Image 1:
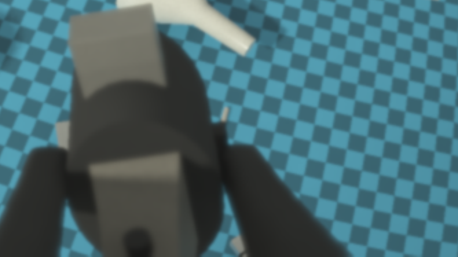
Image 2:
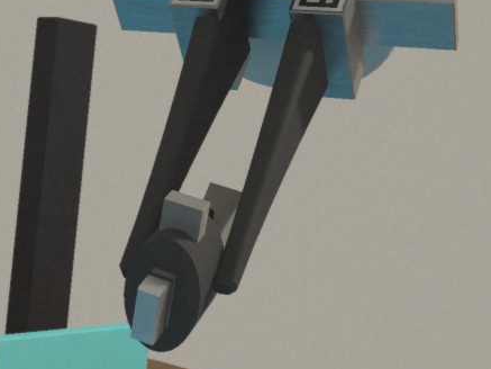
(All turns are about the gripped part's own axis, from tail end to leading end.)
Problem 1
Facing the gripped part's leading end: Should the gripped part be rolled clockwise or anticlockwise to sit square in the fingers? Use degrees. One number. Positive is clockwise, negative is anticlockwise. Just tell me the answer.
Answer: -12
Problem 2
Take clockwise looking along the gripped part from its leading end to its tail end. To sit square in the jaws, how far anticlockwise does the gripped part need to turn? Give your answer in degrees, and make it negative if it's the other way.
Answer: 12
